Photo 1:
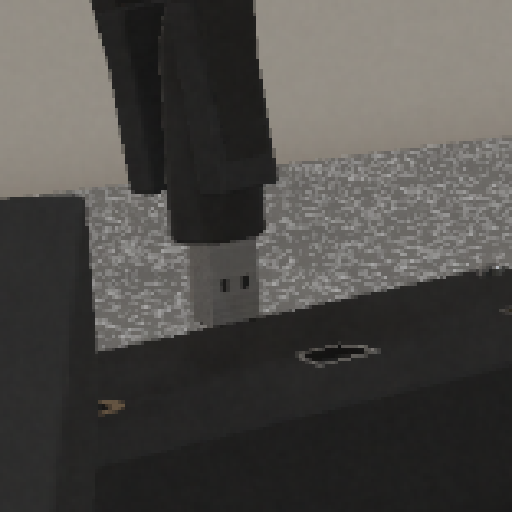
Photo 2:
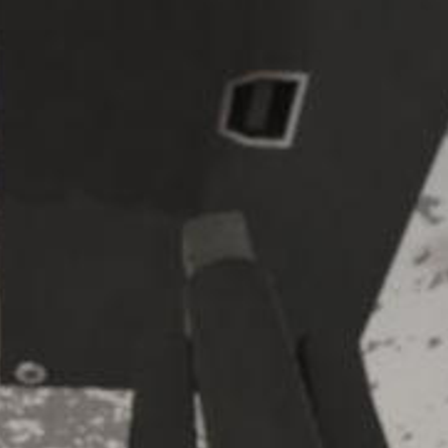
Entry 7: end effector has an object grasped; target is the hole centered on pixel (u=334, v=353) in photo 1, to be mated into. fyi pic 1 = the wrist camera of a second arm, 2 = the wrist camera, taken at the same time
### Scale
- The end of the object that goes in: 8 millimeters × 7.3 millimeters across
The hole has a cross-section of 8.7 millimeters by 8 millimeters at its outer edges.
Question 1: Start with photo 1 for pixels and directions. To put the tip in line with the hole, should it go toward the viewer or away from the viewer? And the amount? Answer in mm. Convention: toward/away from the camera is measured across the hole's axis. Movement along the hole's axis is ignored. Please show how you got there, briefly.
Photo 1: tip at [222, 319], hole at [334, 353]
Photo 2: tip at [211, 237], hole at [260, 109]
Let g be the gap along the axis, d the offset away from photo 1's camera, and s the offset to the right in photo 1
s ≈ -15.3 mm
In photo 1 it looks 6.4 mm out along the axis: 0.97 g + 0.23 d + 0.01 s = 6.4
In photo 2 it looks 13.8 mm out along the axis: 0.55 g - 0.65 d - 0.53 s = 13.8
Solving: g = 7.4 mm, d = -2.5 mm
Final answer: away, 2.5 mm
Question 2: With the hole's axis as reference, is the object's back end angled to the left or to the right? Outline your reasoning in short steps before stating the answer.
Tip at [222, 319]
10 mm back along its center line: [218, 250]
If it were straight, that would be at [214, 250]
The difference has a component of 4.1 px to the right
At about 7.08 px/mm, that's 4.1 / 7.08 = 0.6 mm
Its back end leans asin(0.6 / 10) = 3° that way, so its tip points to the left
Final answer: right
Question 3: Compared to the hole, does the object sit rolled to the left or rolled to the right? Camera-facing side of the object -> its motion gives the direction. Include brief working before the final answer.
Across its tip, its midline runs from [199, 324] to [245, 314]
Matched to the hole, that would run from [197, 323] to [247, 315]
So it's rolled about 8° to the right
Final answer: right
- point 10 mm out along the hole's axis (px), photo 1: [327, 285]
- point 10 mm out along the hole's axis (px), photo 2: [273, 156]
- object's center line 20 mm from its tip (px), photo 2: [237, 347]
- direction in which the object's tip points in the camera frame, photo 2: [-0.07, -0.67, 0.74]
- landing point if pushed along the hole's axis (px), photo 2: [205, 202]
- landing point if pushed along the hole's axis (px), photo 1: [228, 369]
